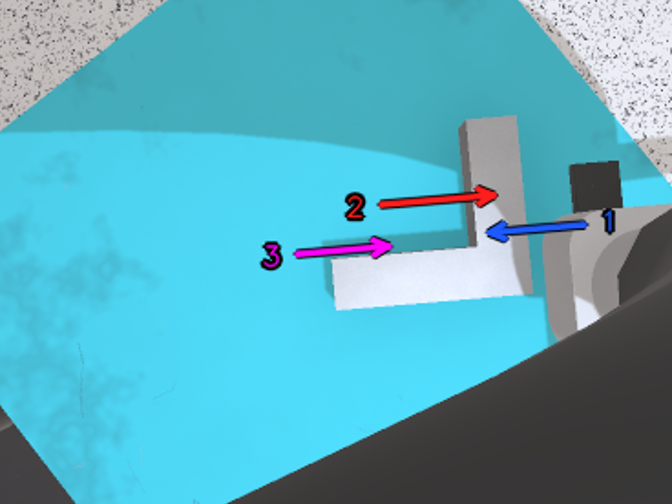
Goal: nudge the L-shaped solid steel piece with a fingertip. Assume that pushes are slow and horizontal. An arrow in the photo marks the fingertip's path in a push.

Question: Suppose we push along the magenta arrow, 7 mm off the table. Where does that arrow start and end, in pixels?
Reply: From [297, 254] to [388, 246]

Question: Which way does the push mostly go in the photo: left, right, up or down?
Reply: right

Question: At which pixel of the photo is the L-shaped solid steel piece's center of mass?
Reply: [454, 238]

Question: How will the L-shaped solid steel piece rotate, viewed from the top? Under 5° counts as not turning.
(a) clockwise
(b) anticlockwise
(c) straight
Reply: c
